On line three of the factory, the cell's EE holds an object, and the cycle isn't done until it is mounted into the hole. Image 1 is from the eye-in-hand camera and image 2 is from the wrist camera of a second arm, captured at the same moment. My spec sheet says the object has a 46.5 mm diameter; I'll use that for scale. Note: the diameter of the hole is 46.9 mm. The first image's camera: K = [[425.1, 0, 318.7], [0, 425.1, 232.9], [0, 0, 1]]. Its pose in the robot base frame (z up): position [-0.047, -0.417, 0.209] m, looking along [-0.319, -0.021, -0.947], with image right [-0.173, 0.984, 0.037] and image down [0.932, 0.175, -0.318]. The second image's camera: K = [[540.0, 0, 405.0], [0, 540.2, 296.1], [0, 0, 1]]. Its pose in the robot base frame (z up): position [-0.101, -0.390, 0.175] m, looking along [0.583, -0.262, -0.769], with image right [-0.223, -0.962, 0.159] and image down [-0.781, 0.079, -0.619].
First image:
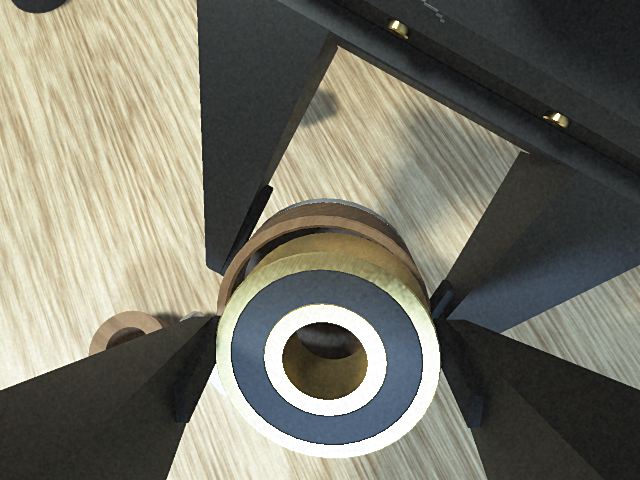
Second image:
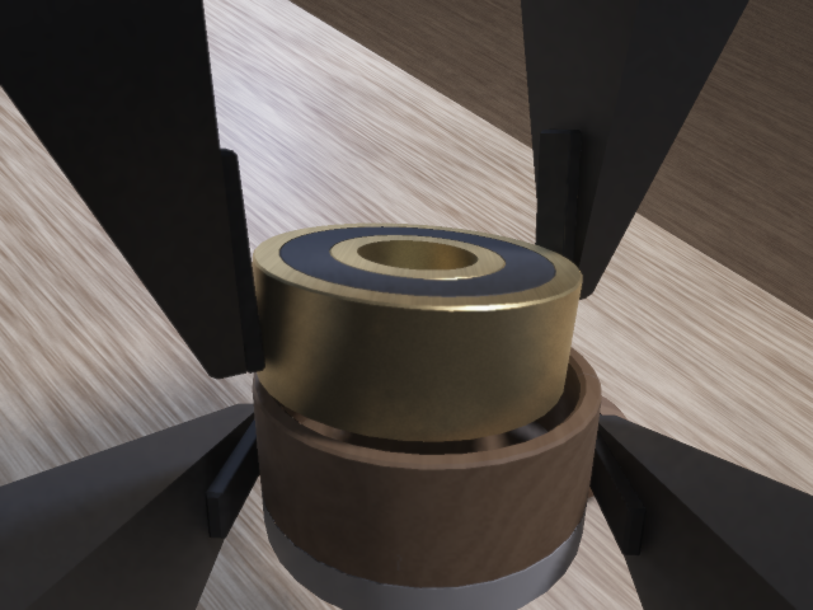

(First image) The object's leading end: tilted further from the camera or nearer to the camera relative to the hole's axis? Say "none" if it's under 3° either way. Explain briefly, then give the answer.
Leading end at (331, 326)
10 mm back along its center line: (327, 346)
If it were straight, that would be at (329, 347)
The difference has a component of 0.6 px nearer to the camera
At about 4.12 px/mm, that's 0.6 / 4.12 = 0.1 mm
Its tail end leans asin(0.1 / 10) = 1° that way, so its leading end points further from the camera
So: none

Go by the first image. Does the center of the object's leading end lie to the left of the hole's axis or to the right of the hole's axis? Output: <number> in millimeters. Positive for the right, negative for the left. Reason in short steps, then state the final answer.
Leading end at (331, 326), hole at (322, 321)
Gap along the axis ≈ 1.4 mm
Pushed straight in, it lands at (331, 323)
Its miss has a component of 9.9 px to the right
Scale that way ≈ 4.1 px/mm
Offset = 9.9 / 4.1 = 2.4 mm
So: 2.4

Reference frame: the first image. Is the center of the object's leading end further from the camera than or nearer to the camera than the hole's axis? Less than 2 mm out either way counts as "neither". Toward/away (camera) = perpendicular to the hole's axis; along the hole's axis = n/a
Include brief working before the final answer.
The first image: leading end at (331, 326), hole at (322, 321)
The second image: leading end at (410, 356), hole at (425, 363)
Let g be the gap along the axis, d the offset away from the first image's camera, and s the offset to the right in the first image
s ≈ 2.4 mm
In the first image it looks 0.9 mm out along the axis: 0.44 g + 0.9 d - 0.02 s = 0.9
In the second image it looks 1.0 mm out along the axis: 0.9 g + 0.4 d - 0.17 s = 1.0
Solving: g = 1.4 mm, d = 0.4 mm
So: neither

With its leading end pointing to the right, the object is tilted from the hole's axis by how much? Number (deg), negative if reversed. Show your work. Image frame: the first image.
Leading end at (331, 326)
10 mm back along its center line: (327, 346)
If it were straight, that would be at (329, 347)
The difference has a component of 2.4 px to the left
At about 4.58 px/mm, that's 2.4 / 4.58 = 0.5 mm
Its tail end leans asin(0.5 / 10) = 3° that way, so its leading end points to the right
So: 3

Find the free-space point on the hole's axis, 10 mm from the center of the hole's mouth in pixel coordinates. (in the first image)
(319, 341)

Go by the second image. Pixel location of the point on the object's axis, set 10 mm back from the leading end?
(414, 295)

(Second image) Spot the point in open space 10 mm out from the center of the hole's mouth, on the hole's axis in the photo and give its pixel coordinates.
(426, 303)

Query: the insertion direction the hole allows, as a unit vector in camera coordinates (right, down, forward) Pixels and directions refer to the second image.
[-0.01, 0.95, 0.32]

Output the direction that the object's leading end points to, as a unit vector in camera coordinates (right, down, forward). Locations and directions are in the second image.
[-0.06, 0.95, 0.31]

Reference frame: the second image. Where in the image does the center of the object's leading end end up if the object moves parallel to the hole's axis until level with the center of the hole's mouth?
(410, 364)
